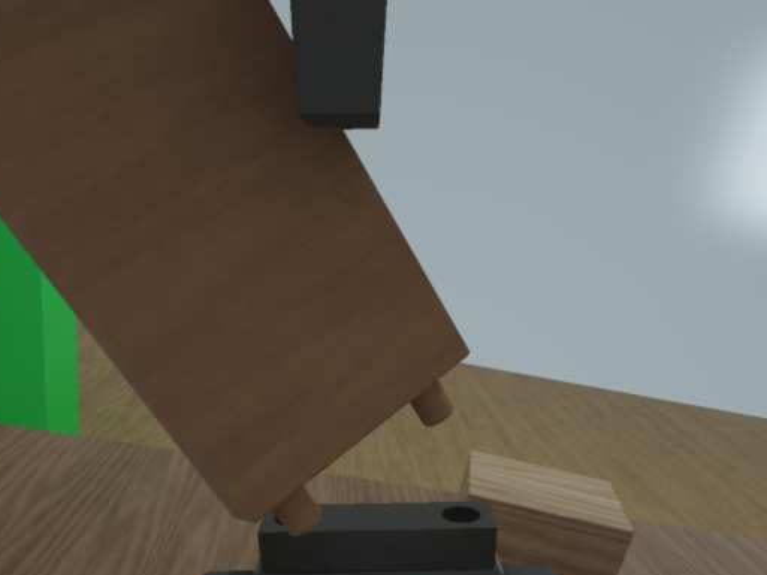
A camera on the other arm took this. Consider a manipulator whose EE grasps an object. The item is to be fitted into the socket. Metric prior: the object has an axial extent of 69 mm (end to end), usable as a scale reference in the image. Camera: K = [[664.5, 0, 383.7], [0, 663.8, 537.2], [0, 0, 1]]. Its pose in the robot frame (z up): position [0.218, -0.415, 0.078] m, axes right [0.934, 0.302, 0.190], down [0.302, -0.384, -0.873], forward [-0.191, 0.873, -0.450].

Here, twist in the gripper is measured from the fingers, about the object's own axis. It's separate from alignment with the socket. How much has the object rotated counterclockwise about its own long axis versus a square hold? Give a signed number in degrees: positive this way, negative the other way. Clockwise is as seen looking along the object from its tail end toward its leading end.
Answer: 29
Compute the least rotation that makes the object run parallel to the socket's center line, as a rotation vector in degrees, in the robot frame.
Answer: [-6, 31, 1]
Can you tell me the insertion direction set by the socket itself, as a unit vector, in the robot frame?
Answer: [0.20, 0.06, -0.98]
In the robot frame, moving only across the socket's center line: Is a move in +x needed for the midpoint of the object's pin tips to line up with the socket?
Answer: No
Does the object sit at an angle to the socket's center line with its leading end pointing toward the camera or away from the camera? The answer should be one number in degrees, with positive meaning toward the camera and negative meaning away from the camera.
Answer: 5
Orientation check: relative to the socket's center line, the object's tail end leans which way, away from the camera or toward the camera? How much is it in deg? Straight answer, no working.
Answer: Away, 5°
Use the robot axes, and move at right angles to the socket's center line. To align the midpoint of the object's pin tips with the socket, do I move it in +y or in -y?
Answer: +y
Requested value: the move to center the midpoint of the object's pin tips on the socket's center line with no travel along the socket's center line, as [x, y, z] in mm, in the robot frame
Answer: [-1.4, 3.9, -0.1]
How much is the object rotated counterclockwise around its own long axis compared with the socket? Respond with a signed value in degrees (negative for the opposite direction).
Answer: 31
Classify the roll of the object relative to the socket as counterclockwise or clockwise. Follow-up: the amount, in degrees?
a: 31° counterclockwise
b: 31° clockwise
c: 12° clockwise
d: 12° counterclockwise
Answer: a
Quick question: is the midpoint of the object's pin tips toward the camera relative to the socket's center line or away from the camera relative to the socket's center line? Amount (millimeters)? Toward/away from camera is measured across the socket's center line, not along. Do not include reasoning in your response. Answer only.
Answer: Toward, 4.2 mm
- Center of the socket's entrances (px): (377, 516)
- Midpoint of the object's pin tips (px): (377, 470)
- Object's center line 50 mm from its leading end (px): (158, 143)
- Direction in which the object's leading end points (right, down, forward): [0.54, 0.78, 0.33]
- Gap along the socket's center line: 9.4 mm
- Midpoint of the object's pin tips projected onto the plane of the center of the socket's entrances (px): (378, 527)
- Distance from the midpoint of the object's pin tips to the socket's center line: 4.2 mm
